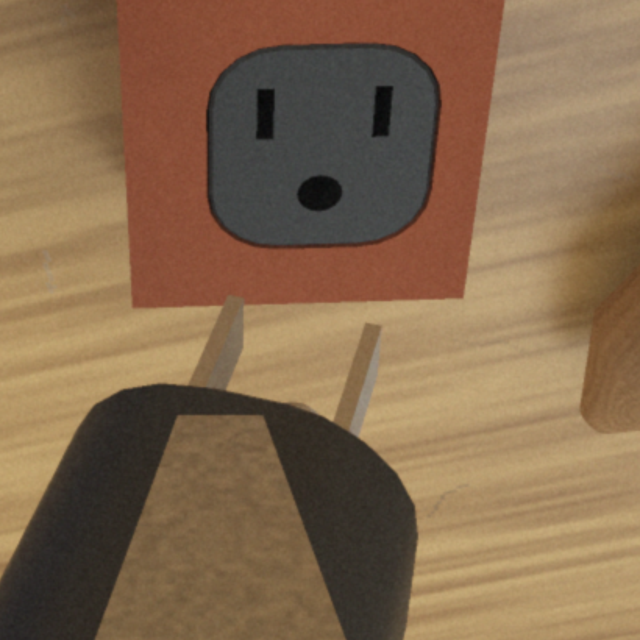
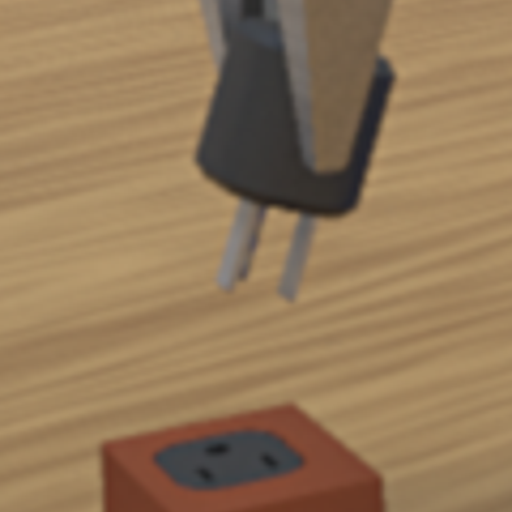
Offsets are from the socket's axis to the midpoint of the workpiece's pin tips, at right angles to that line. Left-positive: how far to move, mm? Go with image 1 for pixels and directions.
-5 mm

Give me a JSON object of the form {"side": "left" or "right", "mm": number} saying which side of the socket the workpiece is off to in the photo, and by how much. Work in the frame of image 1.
{"side": "left", "mm": 5}

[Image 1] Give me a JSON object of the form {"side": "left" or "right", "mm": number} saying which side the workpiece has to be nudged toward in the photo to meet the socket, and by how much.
{"side": "right", "mm": 5}

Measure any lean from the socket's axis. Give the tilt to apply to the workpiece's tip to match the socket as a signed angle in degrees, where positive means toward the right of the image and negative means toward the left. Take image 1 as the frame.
-19°

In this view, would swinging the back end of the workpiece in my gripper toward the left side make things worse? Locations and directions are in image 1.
Yes

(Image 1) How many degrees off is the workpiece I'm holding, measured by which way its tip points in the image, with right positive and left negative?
19°
